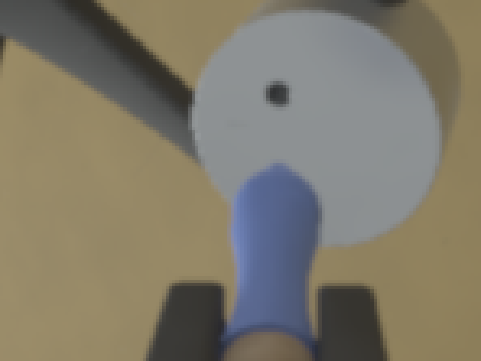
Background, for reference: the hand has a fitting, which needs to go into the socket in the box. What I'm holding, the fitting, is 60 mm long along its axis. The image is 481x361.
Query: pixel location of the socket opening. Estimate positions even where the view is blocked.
(278, 95)
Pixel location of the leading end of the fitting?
(279, 175)
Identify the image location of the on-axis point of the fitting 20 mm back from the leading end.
(275, 247)
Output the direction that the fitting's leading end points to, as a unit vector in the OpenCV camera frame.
[-0.04, -0.25, 0.97]
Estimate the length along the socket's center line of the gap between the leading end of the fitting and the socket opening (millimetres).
27.9
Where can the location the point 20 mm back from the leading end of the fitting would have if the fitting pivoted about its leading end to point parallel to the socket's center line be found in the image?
(233, 245)
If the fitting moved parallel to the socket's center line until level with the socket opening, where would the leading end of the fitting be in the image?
(327, 99)
